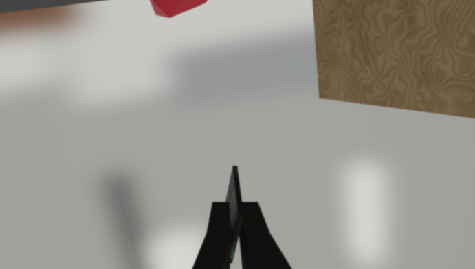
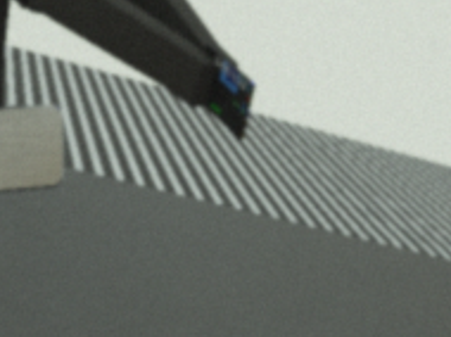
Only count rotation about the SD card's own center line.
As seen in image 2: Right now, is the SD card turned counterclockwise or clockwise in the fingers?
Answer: Counterclockwise

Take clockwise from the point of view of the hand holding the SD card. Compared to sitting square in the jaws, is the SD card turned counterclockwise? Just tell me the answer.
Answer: No
